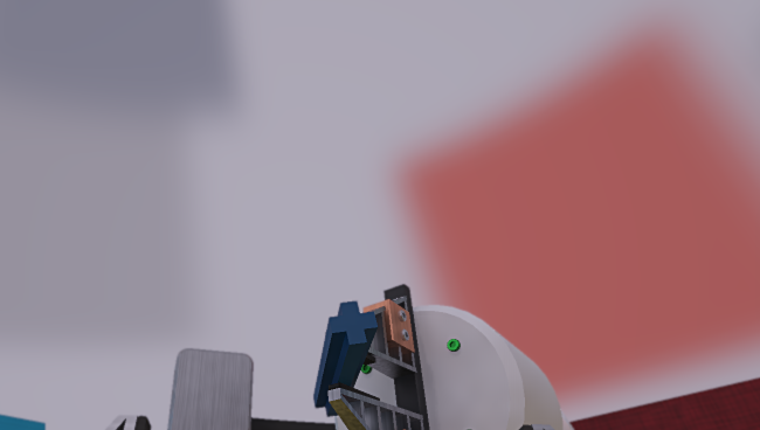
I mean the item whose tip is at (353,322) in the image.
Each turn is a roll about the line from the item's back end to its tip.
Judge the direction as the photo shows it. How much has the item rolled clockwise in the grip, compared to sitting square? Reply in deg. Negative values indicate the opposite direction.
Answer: -7.4
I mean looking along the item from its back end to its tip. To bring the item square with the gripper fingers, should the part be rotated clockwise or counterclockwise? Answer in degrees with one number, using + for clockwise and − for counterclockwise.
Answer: -7.4
